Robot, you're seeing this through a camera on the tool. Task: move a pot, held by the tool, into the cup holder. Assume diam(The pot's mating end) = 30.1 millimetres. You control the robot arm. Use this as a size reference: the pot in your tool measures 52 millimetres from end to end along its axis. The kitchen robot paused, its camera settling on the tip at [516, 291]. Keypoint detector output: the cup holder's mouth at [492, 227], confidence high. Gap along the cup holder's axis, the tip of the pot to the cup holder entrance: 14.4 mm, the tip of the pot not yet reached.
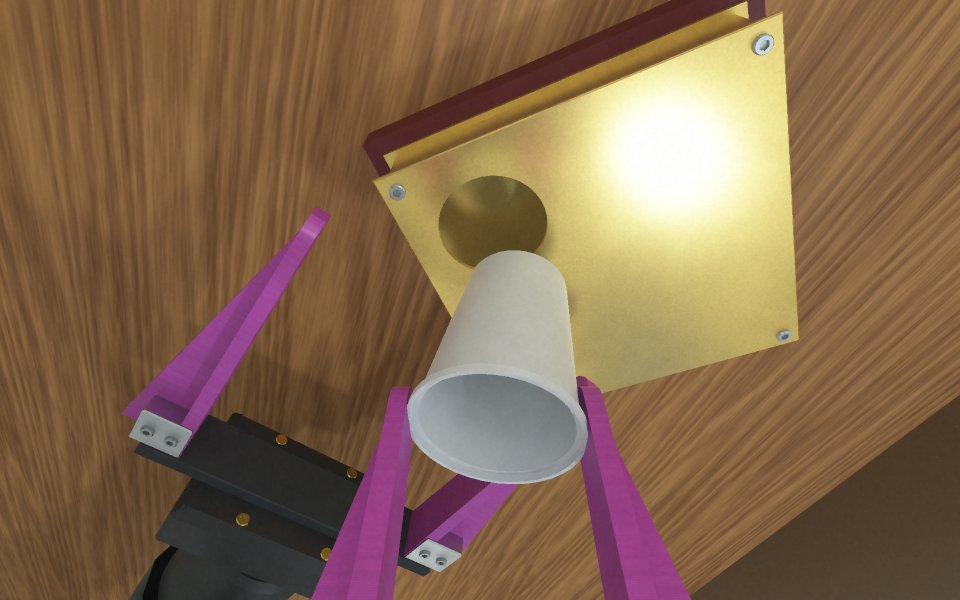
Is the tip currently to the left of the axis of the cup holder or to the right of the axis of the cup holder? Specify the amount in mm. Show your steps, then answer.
Tip at [516, 291], cup holder at [492, 227]
Gap along the axis ≈ 14.4 mm
Pushed straight in, it lands at [514, 265]
Its miss has a component of 18.4 px to the right
Scale that way ≈ 3.12 px/mm
Offset = 18.4 / 3.12 = 5.9 mm
=> Right, 5.9 mm
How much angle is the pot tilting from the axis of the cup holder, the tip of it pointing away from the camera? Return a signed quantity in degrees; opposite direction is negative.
-2
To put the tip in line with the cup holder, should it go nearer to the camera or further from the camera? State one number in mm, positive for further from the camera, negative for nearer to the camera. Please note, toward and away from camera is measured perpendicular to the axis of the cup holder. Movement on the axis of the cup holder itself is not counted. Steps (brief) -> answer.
Tip at [516, 291], cup holder at [492, 227]
Gap along the axis ≈ 14.4 mm
Pushed straight in, it lands at [514, 265]
Its miss has a component of 40.0 px further from the camera
Scale that way ≈ 2.69 px/mm
Offset = 40.0 / 2.69 = 14.9 mm
=> -14.9
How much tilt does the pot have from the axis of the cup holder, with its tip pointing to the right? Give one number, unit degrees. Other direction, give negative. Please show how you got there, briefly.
Tip at [516, 291]
50 mm back along its center line: [495, 425]
If it were straight, that would be at [529, 420]
The difference has a component of 34.4 px to the left
At about 4.38 px/mm, that's 34.4 / 4.38 = 7.9 mm
Its rear end leans asin(7.9 / 50) = 9° that way, so its tip points to the right
=> +9
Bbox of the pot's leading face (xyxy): [468, 250, 566, 327]
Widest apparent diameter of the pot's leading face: 98 px
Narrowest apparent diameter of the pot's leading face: 76 px
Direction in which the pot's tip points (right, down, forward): [0.15, -0.63, 0.76]
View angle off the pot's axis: 39 degrees
